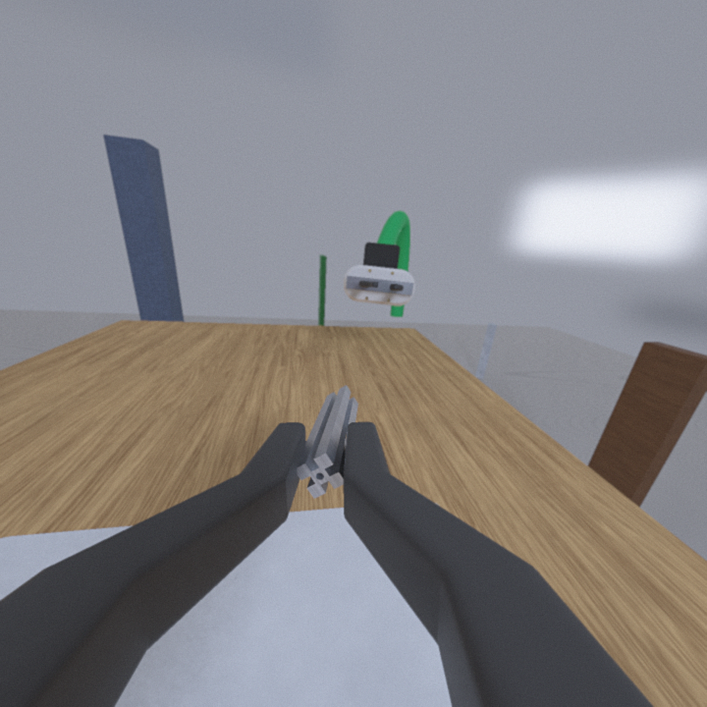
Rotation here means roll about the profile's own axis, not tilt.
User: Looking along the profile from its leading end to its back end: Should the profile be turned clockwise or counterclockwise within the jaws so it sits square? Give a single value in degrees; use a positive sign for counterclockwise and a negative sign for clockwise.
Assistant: 30.5
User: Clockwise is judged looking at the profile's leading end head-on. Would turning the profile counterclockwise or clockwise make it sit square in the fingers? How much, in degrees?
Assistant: Counterclockwise, 30.5 deg
